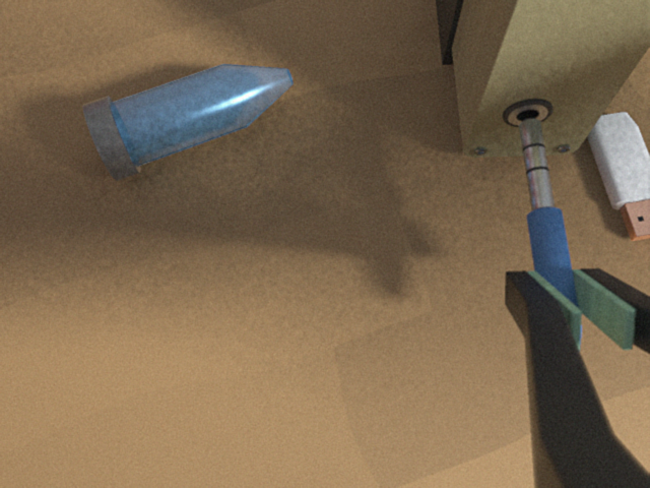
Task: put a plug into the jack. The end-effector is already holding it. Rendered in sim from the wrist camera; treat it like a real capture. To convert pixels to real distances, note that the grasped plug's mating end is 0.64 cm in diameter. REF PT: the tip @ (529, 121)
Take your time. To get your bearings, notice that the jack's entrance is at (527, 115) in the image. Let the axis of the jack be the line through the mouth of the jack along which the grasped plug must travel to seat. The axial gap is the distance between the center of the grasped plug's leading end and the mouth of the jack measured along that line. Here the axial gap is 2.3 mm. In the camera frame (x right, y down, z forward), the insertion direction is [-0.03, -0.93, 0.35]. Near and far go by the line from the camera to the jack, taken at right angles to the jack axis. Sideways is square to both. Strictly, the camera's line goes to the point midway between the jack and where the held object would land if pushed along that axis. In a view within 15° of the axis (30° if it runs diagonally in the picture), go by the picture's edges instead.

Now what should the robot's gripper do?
It's lined up and straight, so guide it straight in.
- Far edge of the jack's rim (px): (528, 120)
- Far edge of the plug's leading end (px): (529, 125)
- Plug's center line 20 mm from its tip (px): (538, 182)
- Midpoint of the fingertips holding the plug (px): (552, 286)
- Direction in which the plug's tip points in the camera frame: [-0.03, -0.93, 0.35]
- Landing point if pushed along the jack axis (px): (528, 115)
